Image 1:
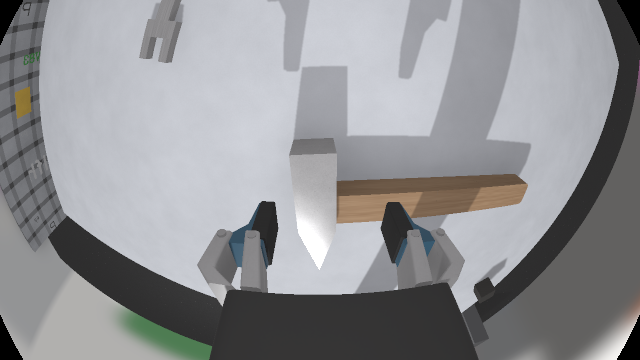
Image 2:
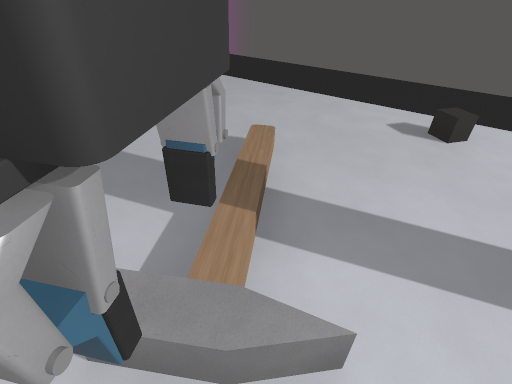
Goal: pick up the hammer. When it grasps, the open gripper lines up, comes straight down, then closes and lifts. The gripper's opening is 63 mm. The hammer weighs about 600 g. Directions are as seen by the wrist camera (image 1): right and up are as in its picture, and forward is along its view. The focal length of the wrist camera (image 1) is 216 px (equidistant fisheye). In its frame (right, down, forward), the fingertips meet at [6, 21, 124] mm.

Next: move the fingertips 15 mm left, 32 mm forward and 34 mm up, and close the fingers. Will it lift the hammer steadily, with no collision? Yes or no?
Yes
